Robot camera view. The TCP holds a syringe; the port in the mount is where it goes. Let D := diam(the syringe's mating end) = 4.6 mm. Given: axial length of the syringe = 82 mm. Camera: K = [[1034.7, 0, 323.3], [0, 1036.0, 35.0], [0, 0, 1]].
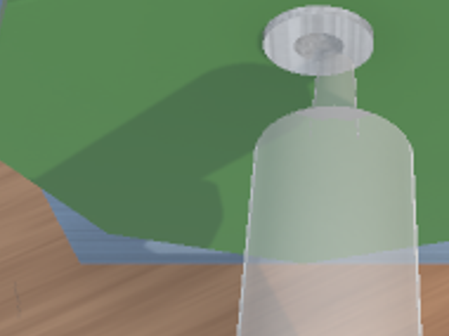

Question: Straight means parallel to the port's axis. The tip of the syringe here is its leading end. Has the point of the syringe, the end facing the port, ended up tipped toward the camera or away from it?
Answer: Away from it
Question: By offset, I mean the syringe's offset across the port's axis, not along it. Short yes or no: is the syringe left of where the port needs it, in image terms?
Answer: No
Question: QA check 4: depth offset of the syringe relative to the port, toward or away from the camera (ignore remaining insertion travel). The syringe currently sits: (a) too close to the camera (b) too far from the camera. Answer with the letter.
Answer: b
